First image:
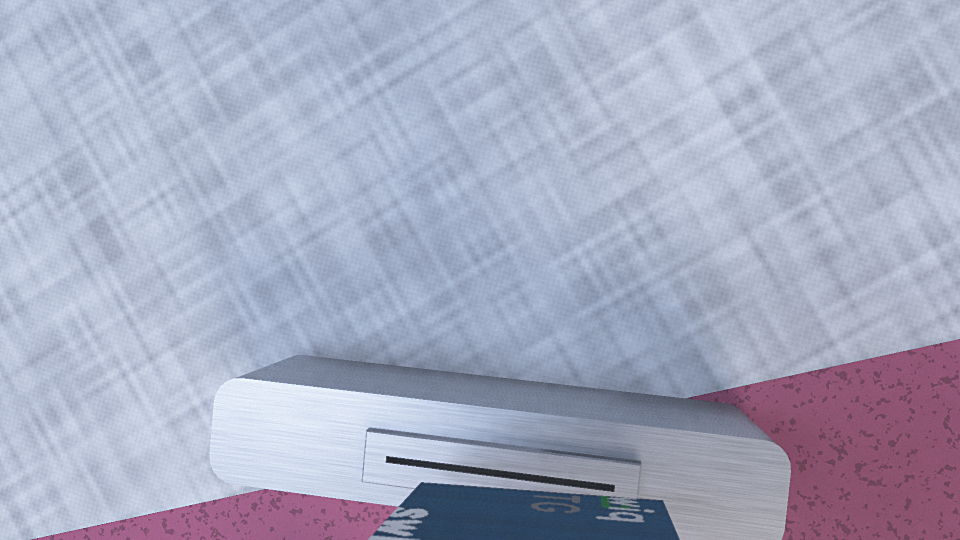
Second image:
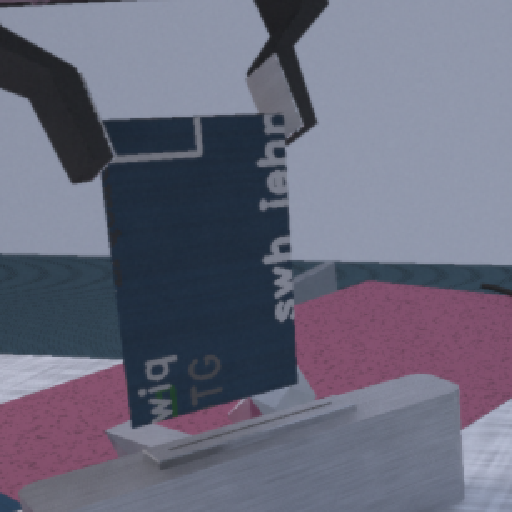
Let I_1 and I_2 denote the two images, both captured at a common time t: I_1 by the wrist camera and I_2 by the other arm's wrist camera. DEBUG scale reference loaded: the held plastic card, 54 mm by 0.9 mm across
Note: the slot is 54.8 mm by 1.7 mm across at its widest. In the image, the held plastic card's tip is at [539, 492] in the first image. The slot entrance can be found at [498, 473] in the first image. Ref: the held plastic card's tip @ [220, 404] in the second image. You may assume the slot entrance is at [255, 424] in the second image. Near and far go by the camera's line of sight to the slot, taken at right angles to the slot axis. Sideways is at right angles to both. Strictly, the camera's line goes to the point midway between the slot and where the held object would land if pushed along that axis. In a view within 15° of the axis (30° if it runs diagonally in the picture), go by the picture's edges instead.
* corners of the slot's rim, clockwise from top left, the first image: [388, 456], [612, 484], [611, 491], [388, 463]
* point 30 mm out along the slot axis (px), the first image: [484, 517]
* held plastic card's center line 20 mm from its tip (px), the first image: [534, 516]
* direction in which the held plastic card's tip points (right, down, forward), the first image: [0.13, 0.05, 0.99]
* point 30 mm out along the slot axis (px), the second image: [243, 334]
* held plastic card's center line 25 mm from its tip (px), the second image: [213, 327]
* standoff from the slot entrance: 9.5 mm
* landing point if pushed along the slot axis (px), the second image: [224, 433]
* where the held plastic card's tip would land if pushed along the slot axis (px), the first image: [541, 480]
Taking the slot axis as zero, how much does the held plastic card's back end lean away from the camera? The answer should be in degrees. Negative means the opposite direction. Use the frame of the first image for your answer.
-4
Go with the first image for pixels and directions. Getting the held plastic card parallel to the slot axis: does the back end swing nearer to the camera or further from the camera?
further
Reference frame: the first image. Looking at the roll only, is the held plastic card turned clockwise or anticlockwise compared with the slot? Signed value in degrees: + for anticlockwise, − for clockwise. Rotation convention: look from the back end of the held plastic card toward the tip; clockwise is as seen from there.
3
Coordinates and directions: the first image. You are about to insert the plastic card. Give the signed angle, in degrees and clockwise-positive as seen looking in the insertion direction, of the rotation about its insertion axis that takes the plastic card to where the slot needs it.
+3°
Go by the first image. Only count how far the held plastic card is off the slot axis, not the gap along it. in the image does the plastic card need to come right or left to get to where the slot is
left
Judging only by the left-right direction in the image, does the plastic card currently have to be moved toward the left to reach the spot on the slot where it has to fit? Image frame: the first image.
Yes
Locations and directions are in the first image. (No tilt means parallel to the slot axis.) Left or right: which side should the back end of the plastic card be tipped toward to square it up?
Right
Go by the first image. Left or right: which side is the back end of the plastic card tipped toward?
Left
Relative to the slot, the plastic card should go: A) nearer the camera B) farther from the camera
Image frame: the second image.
B
